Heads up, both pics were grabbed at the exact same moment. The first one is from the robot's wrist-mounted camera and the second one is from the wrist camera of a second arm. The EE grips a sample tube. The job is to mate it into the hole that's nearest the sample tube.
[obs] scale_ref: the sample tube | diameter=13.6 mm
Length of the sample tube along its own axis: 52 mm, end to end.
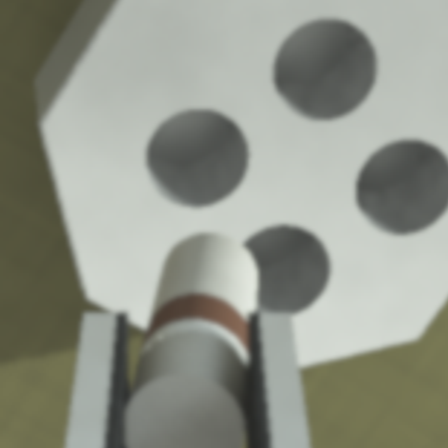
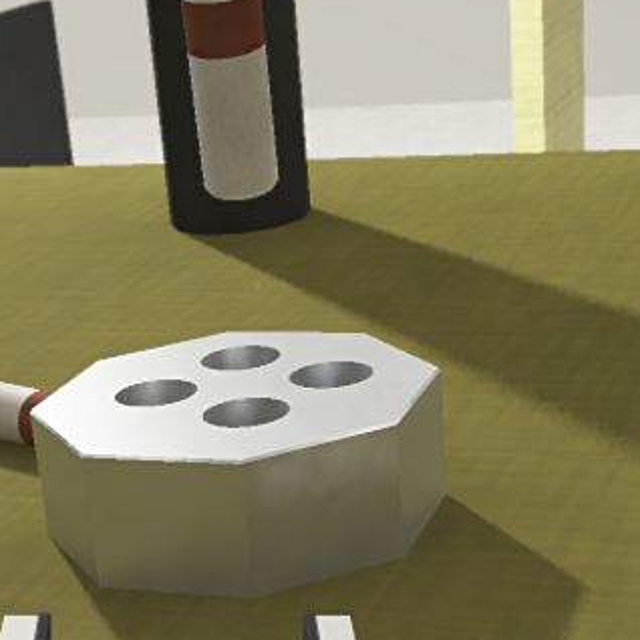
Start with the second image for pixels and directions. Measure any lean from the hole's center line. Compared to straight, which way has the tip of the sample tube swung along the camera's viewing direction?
Away from the camera

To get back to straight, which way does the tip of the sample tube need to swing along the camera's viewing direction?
Toward the camera

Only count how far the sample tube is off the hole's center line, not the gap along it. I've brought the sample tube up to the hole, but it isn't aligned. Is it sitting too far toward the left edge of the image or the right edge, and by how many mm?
The right edge, 3.3 mm

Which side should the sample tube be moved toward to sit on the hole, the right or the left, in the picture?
left

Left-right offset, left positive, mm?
-3.3 mm

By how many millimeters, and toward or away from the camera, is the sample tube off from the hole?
3.0 mm toward the camera.

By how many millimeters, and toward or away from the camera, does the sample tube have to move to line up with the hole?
3.0 mm away from the camera.

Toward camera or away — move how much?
3.0 mm away from the camera.
